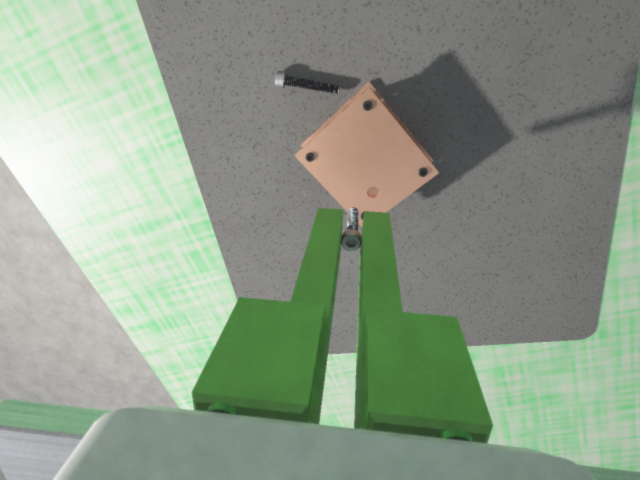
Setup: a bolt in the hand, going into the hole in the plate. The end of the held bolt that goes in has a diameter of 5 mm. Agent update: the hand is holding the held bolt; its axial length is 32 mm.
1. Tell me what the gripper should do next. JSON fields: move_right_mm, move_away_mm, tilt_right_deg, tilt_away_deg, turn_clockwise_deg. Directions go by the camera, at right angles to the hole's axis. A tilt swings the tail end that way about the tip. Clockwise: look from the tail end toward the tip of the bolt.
{"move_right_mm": 9.0, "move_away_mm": 0.8, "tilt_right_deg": 0, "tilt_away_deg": 3, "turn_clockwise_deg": 0}
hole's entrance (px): (373, 192)
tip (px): (353, 211)
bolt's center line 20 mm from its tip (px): (352, 230)
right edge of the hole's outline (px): (379, 192)
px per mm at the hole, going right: 2.0
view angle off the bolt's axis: 22°
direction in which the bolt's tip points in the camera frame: [0.10, -0.43, 0.90]
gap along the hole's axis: 27 mm
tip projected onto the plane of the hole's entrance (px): (355, 190)
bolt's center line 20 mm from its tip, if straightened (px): (351, 232)
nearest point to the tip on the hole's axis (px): (373, 214)
